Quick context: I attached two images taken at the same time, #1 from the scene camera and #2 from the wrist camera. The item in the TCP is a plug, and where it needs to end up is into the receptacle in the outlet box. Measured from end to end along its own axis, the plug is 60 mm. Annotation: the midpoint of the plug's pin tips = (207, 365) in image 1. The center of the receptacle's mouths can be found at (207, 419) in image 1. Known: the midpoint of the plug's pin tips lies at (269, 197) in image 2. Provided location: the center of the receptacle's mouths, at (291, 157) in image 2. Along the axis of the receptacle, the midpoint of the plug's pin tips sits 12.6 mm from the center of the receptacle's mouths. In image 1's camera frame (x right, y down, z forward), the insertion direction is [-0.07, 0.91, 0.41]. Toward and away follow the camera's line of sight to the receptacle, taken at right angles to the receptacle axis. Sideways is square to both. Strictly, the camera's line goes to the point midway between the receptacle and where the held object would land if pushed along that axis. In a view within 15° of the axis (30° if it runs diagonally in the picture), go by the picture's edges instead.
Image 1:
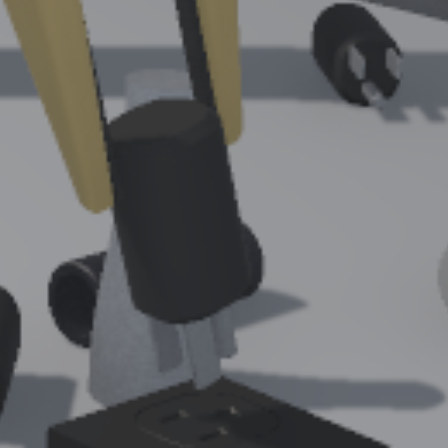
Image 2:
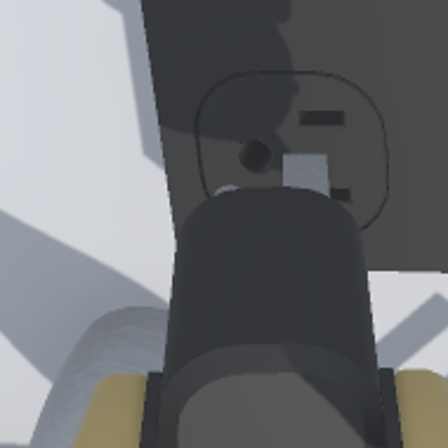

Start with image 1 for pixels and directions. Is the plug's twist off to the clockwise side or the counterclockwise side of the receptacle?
clockwise
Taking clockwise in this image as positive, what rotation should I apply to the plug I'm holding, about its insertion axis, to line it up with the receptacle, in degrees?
-5°
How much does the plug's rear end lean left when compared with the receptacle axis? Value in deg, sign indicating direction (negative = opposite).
12
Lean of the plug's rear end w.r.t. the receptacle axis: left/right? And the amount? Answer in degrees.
Left, 12°
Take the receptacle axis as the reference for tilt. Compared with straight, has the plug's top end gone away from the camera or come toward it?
Toward
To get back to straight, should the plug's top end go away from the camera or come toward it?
Away
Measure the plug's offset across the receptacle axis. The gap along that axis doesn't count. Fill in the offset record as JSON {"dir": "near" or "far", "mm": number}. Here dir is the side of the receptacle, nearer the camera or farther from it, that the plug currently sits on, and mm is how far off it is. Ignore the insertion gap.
{"dir": "far", "mm": 1}
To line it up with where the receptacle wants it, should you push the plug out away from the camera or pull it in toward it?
Pull in
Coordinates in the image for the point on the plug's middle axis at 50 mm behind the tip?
(165, 161)
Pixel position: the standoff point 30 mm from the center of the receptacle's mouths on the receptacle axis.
(213, 292)
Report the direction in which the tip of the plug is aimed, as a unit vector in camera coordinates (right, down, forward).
[0.14, 0.84, 0.53]
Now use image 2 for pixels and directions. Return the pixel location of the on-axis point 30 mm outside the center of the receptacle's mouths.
(239, 244)
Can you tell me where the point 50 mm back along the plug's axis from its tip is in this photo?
(270, 392)
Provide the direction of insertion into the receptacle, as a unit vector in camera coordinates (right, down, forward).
[0.25, -0.49, 0.84]
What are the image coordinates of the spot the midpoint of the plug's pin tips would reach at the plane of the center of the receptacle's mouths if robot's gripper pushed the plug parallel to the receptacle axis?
(290, 162)
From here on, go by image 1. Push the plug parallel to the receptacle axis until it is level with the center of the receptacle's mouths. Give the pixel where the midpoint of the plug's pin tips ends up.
(205, 418)
